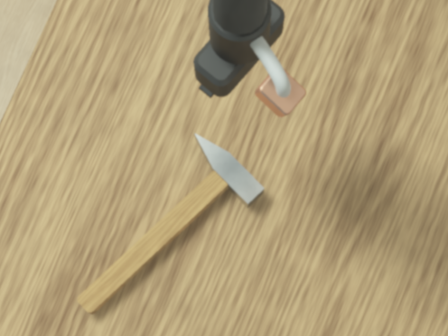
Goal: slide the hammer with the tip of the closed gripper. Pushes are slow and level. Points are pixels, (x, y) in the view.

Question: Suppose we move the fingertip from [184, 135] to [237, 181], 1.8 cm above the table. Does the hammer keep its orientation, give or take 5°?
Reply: No
